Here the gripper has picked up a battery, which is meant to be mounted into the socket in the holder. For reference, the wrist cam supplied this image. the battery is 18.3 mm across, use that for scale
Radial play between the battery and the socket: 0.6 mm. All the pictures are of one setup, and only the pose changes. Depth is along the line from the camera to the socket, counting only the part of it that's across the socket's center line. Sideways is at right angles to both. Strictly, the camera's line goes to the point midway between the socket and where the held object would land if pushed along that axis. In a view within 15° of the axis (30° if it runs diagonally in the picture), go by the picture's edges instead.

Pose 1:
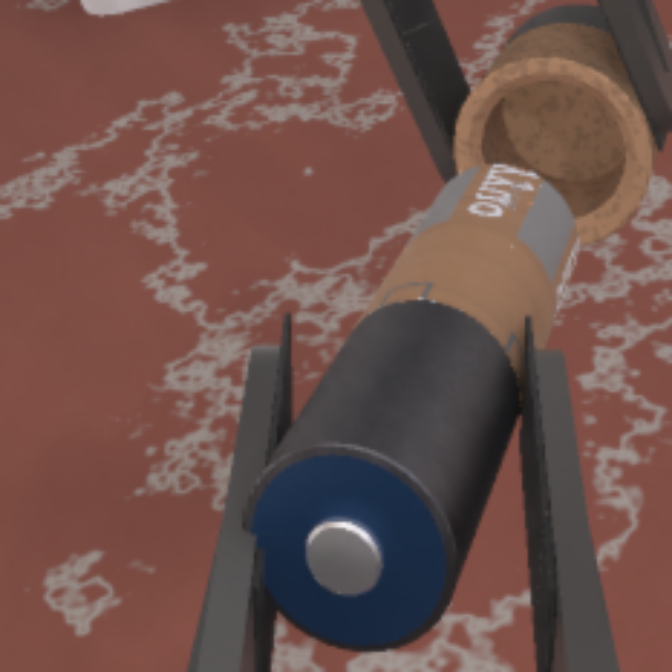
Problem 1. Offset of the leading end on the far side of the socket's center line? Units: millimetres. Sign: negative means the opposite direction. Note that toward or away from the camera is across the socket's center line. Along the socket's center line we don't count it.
2.6

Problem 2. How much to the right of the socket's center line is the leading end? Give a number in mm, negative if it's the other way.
-0.9

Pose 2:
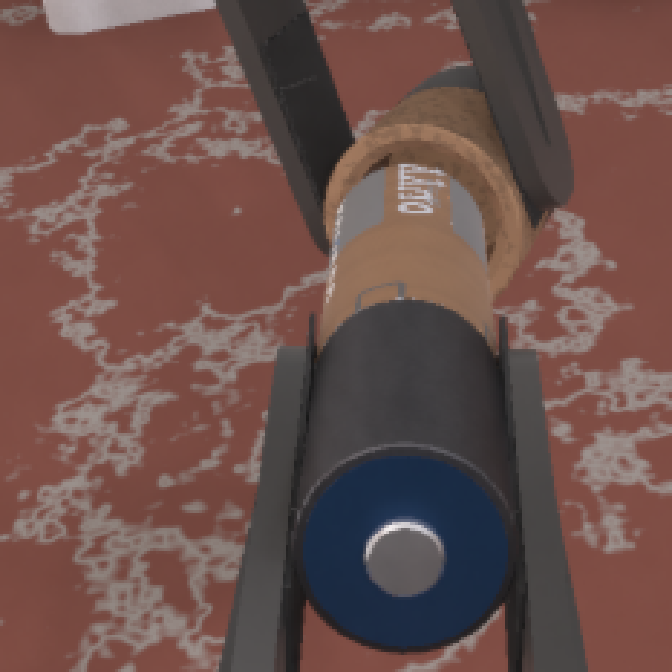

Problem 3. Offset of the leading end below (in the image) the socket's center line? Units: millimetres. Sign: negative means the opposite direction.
-3.3

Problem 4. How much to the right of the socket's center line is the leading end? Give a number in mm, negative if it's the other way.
2.1

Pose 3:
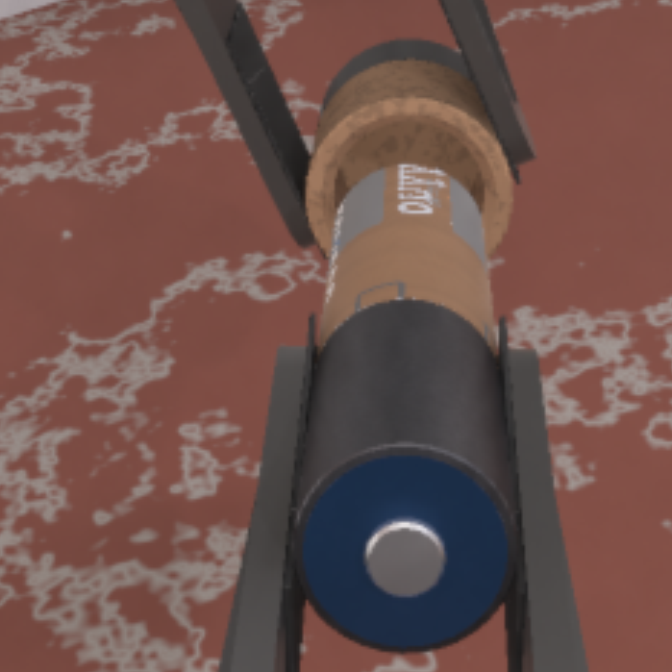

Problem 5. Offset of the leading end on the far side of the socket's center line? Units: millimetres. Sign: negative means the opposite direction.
0.0

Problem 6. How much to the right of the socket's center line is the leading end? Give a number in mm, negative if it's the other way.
0.0

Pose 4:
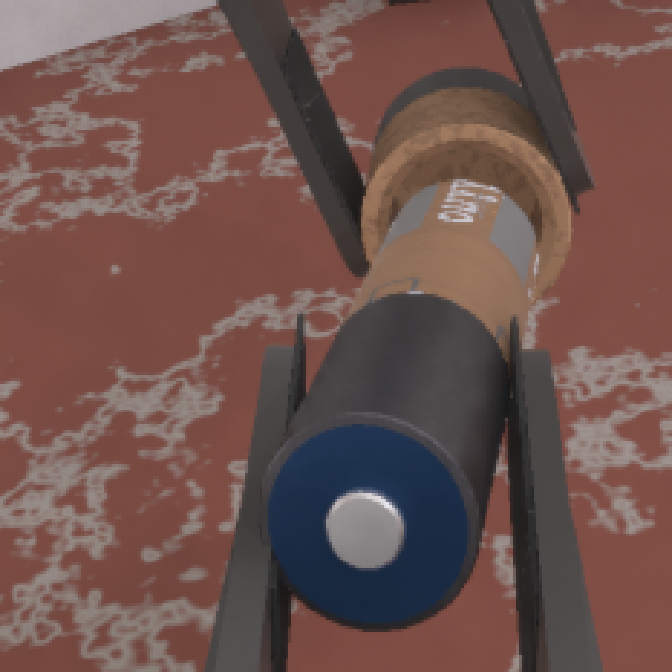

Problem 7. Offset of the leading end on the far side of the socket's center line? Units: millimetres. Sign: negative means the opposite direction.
0.0

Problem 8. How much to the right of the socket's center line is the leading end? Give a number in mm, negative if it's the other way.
-0.4

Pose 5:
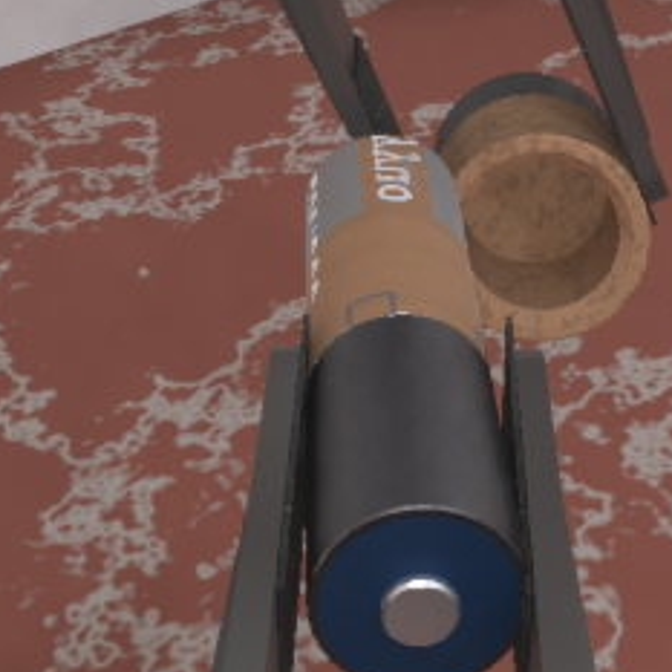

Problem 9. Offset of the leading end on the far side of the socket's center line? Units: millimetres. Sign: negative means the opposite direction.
-8.1

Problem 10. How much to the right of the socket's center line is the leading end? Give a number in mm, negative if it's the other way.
-19.2

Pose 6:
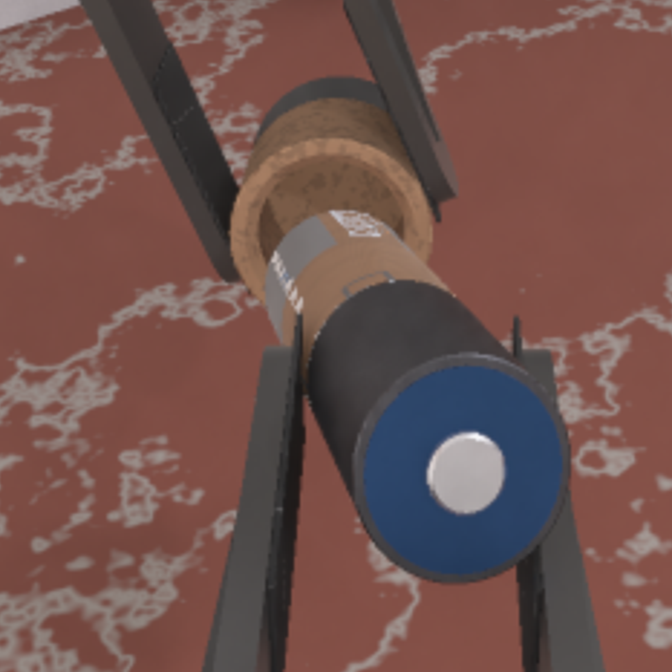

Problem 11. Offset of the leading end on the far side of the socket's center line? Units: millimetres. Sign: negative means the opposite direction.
-1.0

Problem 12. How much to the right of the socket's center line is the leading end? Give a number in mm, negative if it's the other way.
1.8

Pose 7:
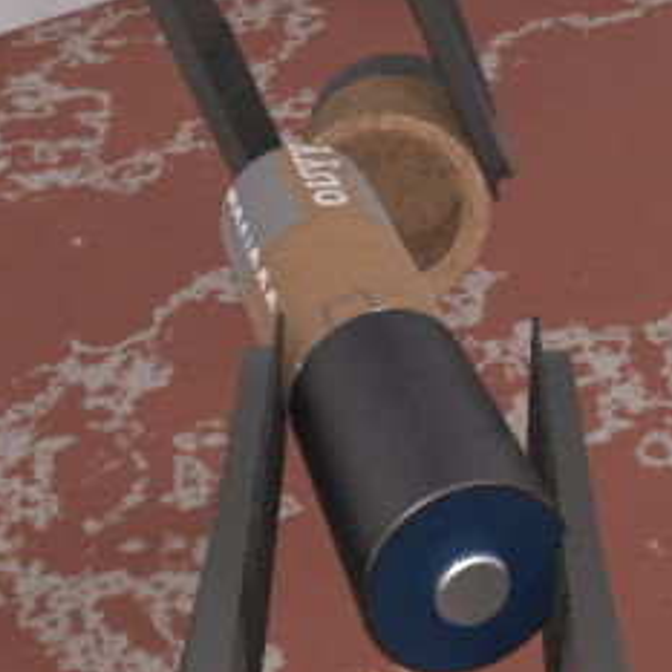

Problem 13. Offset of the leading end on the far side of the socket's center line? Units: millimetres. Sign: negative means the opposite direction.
-3.1

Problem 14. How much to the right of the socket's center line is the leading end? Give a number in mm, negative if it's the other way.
-10.8

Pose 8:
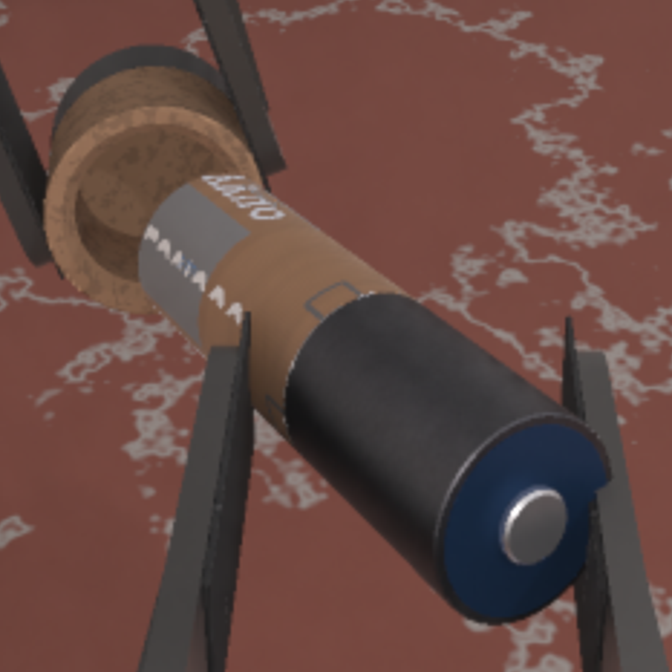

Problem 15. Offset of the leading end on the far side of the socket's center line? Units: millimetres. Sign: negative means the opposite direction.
2.2

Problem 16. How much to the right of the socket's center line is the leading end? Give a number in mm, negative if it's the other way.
5.8
